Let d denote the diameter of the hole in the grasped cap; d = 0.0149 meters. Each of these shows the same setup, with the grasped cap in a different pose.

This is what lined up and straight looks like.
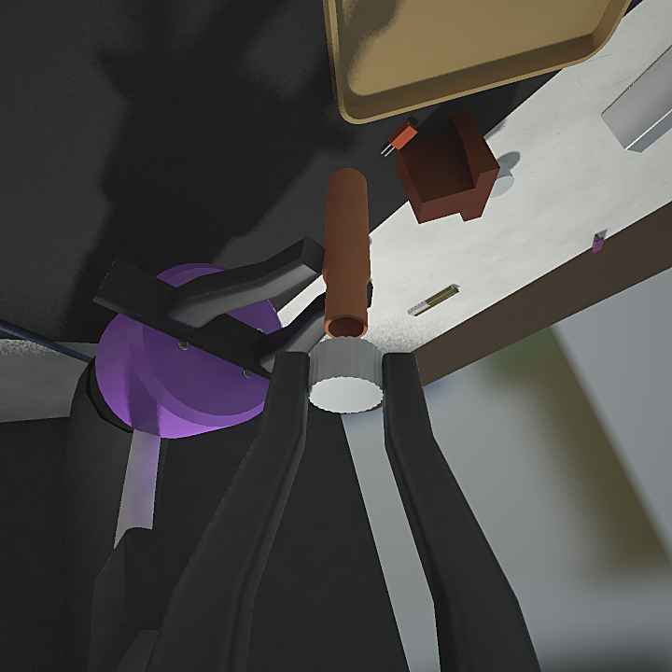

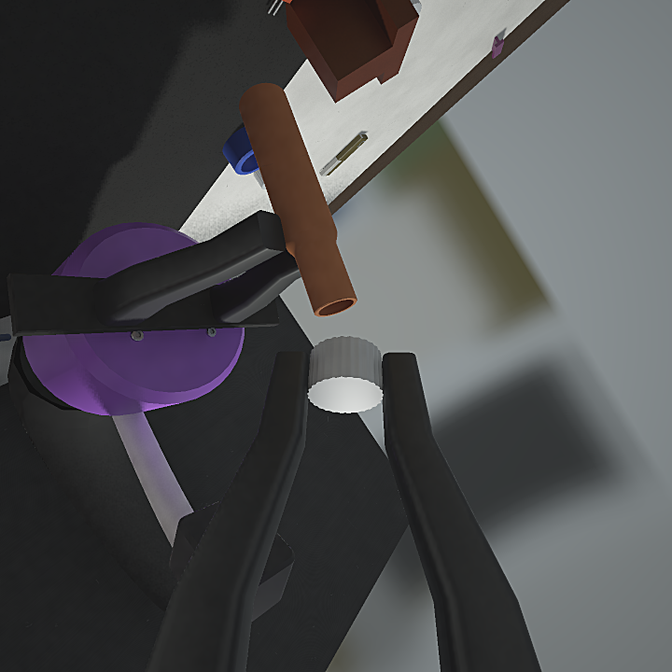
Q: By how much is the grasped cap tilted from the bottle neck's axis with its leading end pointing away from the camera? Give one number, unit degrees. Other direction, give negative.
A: 26.4
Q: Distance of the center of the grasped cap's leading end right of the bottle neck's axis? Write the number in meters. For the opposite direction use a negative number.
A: -0.0022
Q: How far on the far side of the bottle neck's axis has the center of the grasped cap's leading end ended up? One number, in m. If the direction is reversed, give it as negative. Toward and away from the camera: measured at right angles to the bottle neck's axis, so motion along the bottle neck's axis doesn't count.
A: 0.0012
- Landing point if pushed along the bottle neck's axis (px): (329, 311)

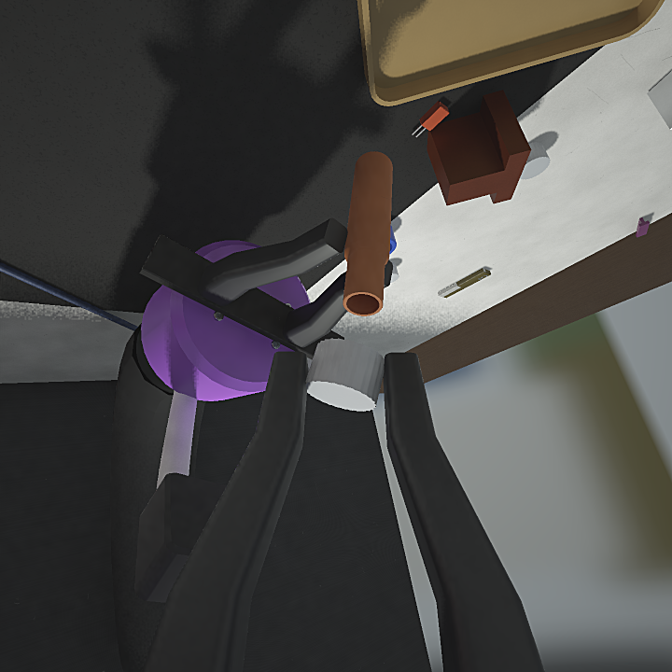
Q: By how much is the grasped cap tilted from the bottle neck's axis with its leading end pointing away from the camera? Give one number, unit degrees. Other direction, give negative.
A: -7.0
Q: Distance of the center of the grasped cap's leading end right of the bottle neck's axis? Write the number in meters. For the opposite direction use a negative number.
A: -0.0022
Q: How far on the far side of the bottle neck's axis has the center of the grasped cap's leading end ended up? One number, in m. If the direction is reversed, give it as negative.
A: -0.0052
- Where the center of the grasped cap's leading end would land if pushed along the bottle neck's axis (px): (356, 293)

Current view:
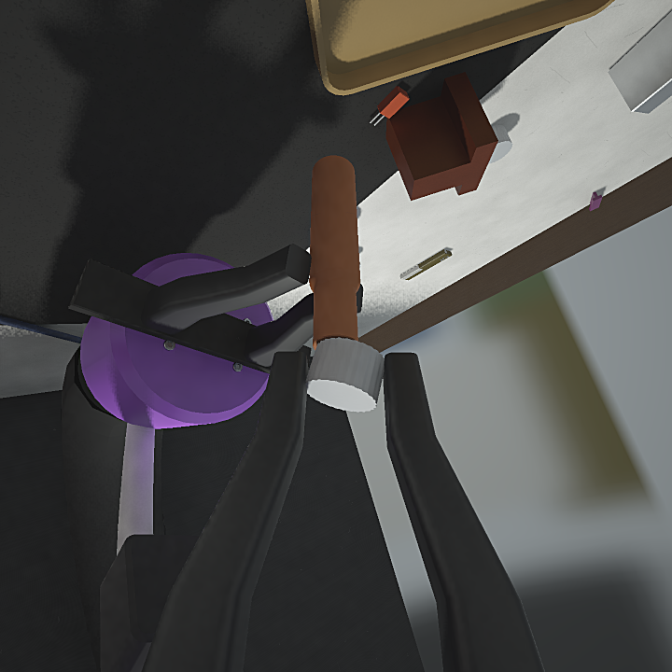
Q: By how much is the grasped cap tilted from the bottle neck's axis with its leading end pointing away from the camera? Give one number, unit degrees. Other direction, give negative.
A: 0.5
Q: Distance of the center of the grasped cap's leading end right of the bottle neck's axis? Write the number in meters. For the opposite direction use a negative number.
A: 0.0043
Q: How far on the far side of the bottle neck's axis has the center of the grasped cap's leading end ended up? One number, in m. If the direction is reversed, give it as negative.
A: -0.0002
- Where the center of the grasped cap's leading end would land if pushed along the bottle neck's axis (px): (350, 346)

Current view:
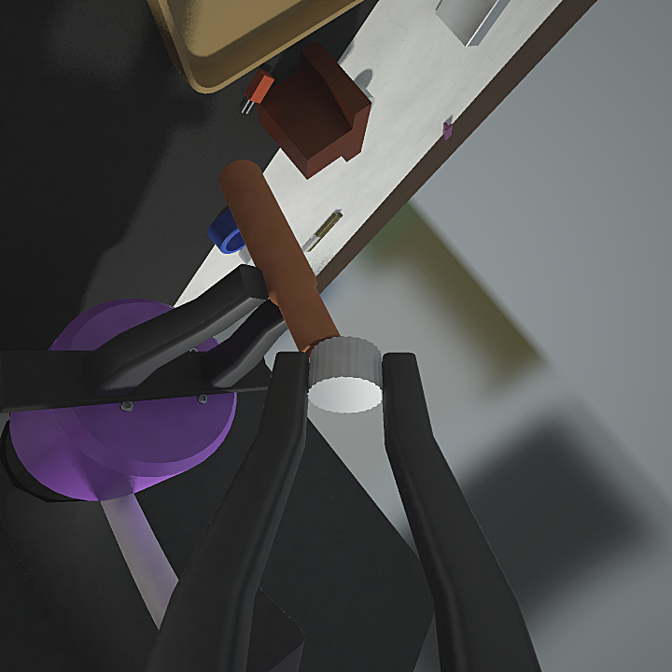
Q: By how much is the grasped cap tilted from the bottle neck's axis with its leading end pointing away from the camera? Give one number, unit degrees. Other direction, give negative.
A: 17.3
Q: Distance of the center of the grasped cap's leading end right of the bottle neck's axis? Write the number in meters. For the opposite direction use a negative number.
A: 0.0051
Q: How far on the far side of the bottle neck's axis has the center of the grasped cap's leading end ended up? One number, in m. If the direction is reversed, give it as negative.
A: -0.0027
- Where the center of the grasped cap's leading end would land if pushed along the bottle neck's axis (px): (335, 337)

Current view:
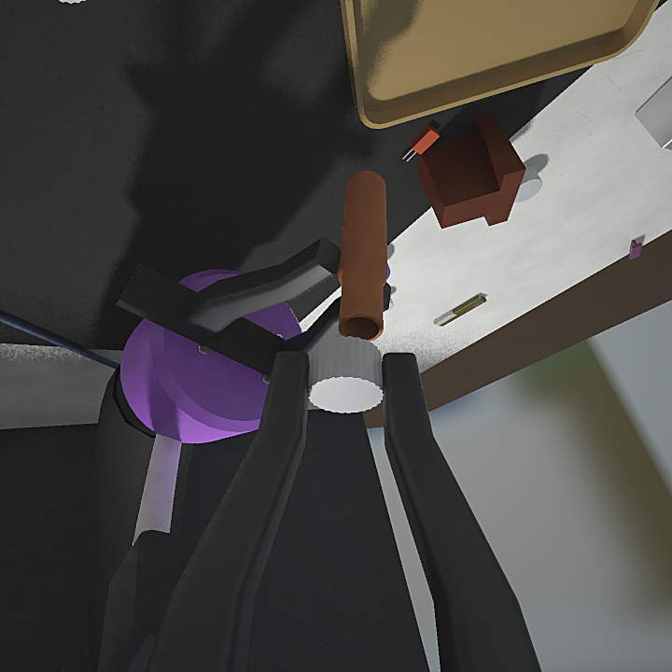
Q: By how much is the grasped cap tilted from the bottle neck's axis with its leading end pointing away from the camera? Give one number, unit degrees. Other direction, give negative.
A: -1.7
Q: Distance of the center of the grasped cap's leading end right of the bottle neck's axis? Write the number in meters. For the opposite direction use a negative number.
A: -0.0039
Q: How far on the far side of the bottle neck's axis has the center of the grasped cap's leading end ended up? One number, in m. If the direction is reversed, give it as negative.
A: 0.0027
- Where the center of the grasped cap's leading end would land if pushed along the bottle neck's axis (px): (347, 334)

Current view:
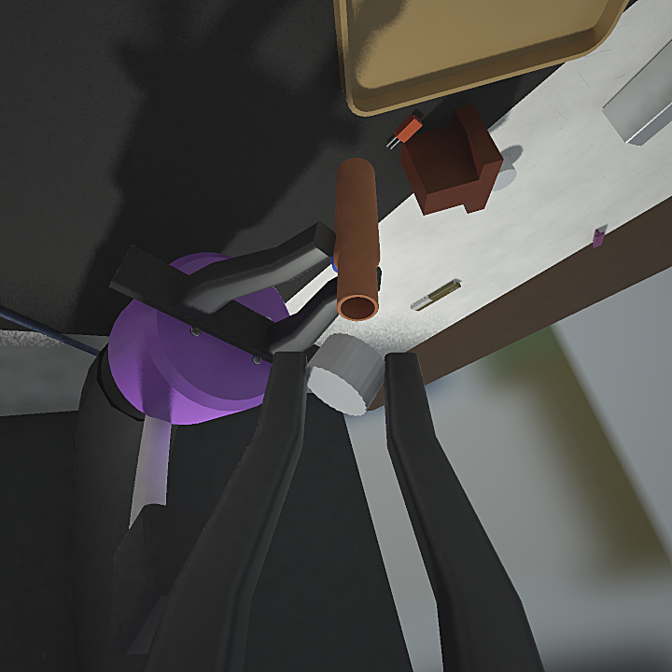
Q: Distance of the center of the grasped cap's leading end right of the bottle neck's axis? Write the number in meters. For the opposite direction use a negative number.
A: -0.0006
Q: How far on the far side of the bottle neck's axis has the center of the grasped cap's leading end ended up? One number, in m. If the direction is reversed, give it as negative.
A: -0.0001
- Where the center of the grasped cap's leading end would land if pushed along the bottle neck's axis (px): (355, 308)

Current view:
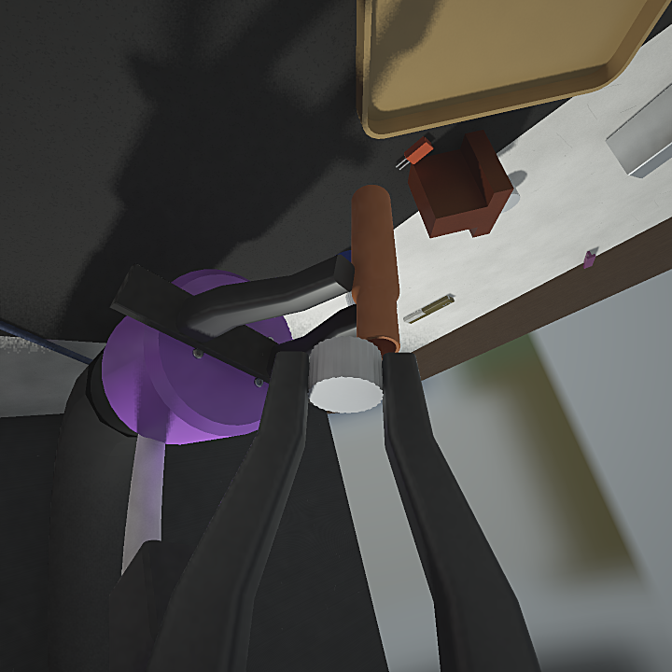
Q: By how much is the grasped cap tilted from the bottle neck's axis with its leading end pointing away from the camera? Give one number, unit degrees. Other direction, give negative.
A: 0.0
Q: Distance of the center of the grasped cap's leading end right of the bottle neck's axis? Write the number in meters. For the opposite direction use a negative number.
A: -0.0097
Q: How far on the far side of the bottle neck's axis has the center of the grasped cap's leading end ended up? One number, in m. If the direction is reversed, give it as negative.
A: -0.0055
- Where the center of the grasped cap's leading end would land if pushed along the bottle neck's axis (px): (345, 338)
